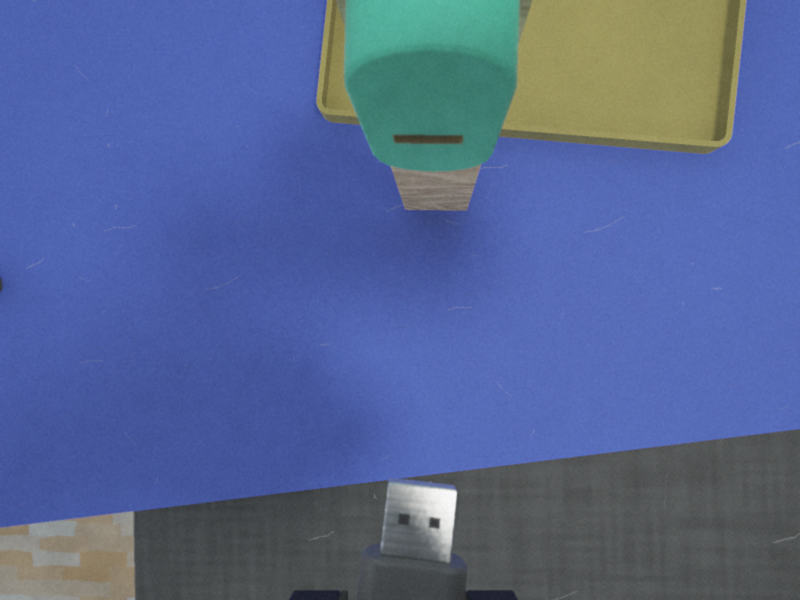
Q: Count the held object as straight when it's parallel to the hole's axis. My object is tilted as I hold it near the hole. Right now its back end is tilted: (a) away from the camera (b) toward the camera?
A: b
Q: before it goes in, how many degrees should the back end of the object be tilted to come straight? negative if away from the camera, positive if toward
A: -8.5°
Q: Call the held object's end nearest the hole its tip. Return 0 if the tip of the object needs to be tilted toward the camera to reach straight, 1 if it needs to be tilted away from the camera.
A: 0
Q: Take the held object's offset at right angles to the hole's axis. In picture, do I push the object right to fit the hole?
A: No
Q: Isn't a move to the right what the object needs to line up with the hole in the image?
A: No
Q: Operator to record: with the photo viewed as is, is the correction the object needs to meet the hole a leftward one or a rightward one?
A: Leftward
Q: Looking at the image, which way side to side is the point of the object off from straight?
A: Right
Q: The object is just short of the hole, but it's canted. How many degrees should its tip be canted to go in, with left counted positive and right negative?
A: +4.6°
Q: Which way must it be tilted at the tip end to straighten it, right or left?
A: left
